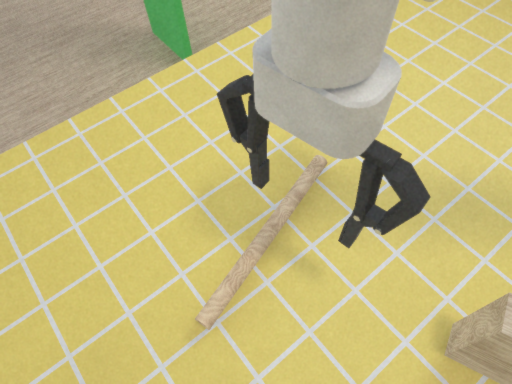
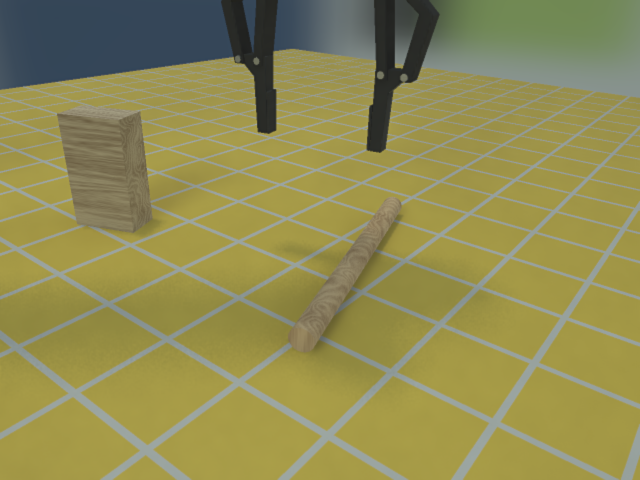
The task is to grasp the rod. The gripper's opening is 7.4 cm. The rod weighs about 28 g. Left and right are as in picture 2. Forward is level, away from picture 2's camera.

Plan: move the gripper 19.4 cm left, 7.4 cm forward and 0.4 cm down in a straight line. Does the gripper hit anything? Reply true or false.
true
